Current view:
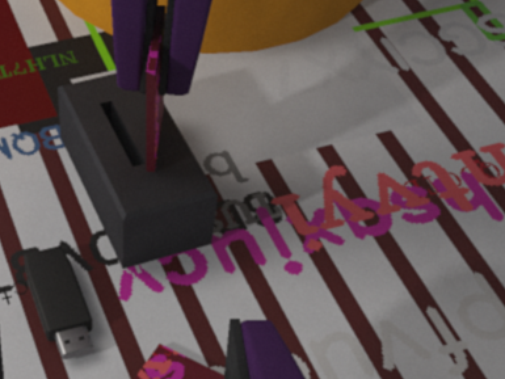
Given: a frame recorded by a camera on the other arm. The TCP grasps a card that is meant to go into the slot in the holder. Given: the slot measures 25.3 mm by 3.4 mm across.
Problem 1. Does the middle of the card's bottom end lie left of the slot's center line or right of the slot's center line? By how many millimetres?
Right, 8.8 mm
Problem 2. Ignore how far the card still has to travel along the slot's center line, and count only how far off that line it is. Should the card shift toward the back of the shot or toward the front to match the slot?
Toward the back
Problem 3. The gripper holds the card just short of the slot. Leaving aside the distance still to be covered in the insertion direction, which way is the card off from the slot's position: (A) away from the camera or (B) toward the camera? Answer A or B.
B
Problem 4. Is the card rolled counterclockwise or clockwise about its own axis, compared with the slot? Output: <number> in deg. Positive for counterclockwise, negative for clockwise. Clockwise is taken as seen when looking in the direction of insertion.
-27
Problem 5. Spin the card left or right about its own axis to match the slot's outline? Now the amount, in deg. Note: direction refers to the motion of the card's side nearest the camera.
Right, 27 degrees
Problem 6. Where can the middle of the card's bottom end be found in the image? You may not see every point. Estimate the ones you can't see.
(155, 138)
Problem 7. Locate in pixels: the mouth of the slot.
(121, 132)
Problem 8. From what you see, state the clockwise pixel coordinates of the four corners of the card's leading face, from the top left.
(155, 107), (163, 107), (154, 172), (146, 171)
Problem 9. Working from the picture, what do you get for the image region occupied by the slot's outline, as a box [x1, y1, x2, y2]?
[99, 100, 145, 166]
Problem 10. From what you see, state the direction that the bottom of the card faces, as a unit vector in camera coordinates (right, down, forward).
[0.03, 0.57, 0.82]
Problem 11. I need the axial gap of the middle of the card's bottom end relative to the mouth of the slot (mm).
0.3 mm
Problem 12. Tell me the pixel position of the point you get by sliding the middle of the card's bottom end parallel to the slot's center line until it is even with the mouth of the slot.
(155, 139)
